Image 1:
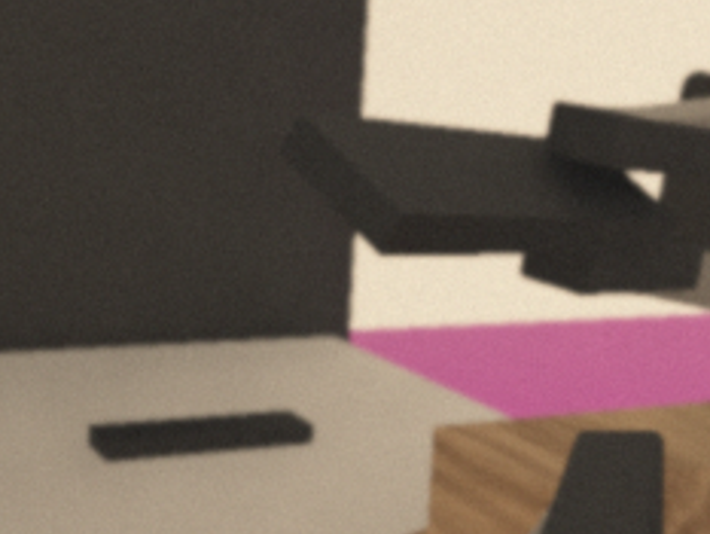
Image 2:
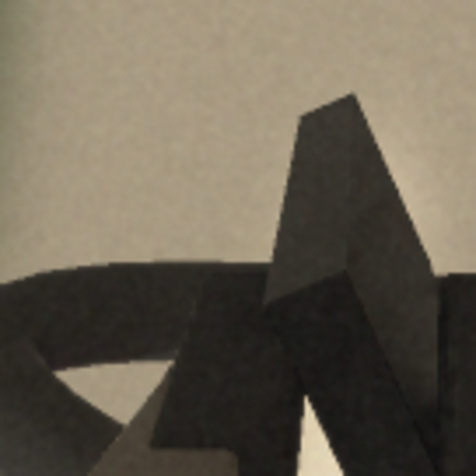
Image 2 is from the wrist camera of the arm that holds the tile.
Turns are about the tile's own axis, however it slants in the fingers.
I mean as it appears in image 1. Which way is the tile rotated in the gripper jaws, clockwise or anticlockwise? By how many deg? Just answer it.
clockwise, 24°
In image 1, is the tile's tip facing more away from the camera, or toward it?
toward
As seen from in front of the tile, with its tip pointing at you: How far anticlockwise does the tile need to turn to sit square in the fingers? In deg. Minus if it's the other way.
24
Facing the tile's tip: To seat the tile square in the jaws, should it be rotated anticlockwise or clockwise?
anticlockwise
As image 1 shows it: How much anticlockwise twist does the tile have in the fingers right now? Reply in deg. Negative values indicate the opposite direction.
-24
